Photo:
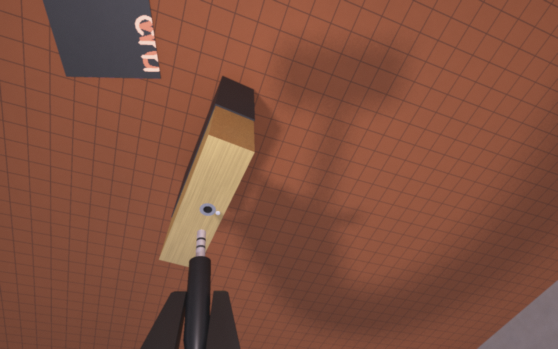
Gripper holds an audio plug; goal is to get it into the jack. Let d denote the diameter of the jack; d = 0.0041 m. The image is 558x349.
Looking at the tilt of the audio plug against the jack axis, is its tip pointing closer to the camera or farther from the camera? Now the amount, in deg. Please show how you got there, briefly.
Tip at [201, 231]
30 mm back along its center line: [198, 303]
If it were straight, that would be at [190, 294]
The difference has a component of 10.3 px farther from the camera
At about 1.93 px/mm, that's 10.3 / 1.93 = 5.3 mm
Its rear end leans asin(5.3 / 30) = 10° that way, so its tip points closer to the camera
Final answer: Closer, 10°

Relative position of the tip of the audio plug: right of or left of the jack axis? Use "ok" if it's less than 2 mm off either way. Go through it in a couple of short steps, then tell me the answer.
Tip at [201, 231], jack at [207, 209]
Gap along the axis ≈ 18.4 mm
Pushed straight in, it lands at [206, 203]
Its miss has a component of 2.2 px left
Scale that way ≈ 2.24 px/mm
Offset = 2.2 / 2.24 = 1.0 mm
Final answer: ok

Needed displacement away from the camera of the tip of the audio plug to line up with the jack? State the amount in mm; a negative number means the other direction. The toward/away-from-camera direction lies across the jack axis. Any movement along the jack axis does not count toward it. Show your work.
Tip at [201, 231], jack at [207, 209]
Gap along the axis ≈ 18.4 mm
Pushed straight in, it lands at [206, 203]
Its miss has a component of 6.2 px closer to the camera
Scale that way ≈ 1.73 px/mm
Offset = 6.2 / 1.73 = 3.6 mm
Final answer: 3.6

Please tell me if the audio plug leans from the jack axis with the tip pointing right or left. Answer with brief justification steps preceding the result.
Tip at [201, 231]
30 mm back along its center line: [198, 303]
If it were straight, that would be at [190, 294]
The difference has a component of 9.8 px right
At about 3.08 px/mm, that's 9.8 / 3.08 = 3.2 mm
Its rear end leans asin(3.2 / 30) = 6° that way, so its tip points left
Final answer: Left

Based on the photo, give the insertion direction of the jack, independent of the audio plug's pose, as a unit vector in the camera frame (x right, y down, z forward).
[-0.08, -0.54, 0.84]

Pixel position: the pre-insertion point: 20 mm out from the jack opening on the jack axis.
[202, 240]

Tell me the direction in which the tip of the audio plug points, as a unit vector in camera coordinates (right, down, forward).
[-0.13, -0.69, 0.71]

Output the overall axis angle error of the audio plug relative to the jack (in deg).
12°
